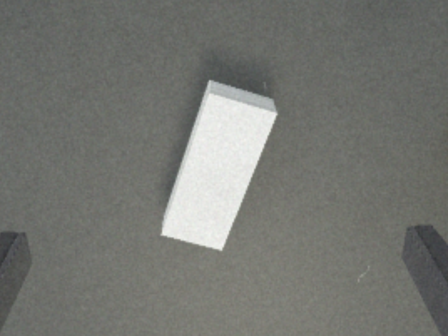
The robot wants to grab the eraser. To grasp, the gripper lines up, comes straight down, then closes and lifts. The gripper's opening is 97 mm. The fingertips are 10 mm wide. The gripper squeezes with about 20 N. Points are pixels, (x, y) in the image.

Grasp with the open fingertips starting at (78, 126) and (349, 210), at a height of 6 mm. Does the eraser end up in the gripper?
Yes.
